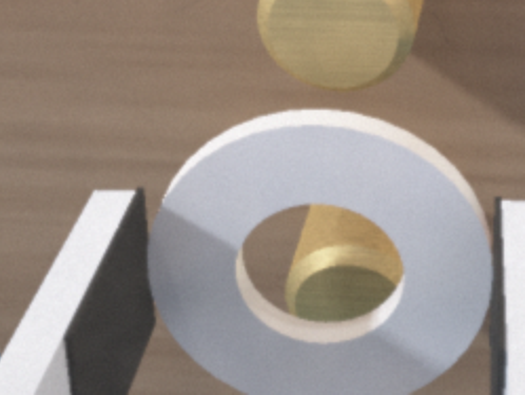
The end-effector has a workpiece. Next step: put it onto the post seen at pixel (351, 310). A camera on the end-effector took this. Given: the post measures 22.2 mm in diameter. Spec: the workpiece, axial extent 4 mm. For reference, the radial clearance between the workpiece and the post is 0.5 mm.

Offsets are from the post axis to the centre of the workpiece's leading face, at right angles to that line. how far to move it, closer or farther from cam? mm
farther, 18 mm
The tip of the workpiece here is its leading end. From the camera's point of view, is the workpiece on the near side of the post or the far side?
The near side.
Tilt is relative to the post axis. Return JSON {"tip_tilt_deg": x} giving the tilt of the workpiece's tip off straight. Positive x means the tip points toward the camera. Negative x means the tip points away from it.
{"tip_tilt_deg": -5.2}
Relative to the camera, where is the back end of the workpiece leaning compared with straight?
Toward the camera
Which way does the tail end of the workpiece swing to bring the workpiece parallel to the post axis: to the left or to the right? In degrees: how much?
3.0° left
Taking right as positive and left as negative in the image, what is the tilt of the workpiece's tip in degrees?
-3.0°
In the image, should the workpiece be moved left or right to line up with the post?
Right
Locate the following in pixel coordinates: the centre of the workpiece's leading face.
(324, 255)
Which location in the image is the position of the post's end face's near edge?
(363, 267)
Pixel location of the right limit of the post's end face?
(408, 324)
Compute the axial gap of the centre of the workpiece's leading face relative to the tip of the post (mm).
9
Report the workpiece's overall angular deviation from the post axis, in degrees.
6.0
